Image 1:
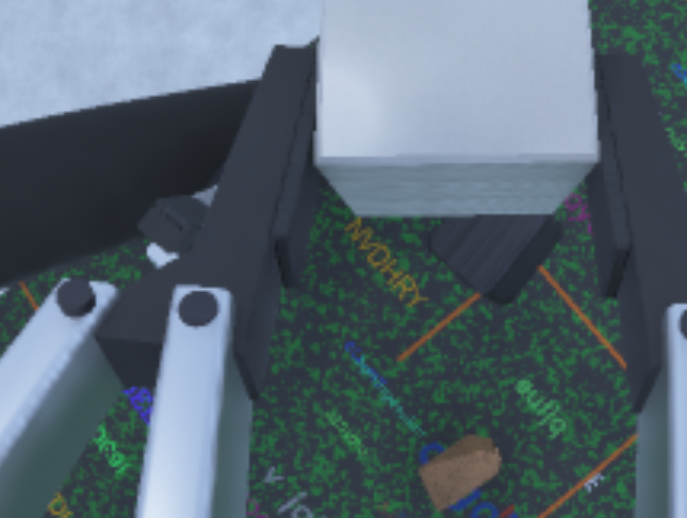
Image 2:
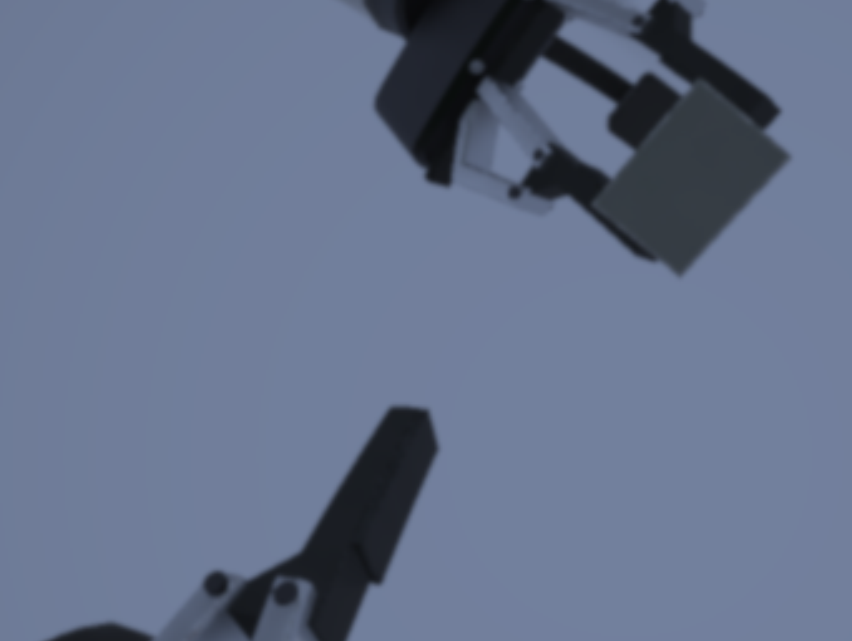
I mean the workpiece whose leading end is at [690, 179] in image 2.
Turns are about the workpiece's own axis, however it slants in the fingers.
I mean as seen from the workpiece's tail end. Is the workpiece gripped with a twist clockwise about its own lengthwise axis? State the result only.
no
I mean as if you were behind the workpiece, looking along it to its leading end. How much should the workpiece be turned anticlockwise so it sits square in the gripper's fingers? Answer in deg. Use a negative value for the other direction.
-2
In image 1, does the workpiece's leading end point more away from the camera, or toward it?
away
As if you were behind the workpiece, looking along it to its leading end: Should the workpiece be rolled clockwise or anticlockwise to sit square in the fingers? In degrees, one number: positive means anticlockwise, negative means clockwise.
-2
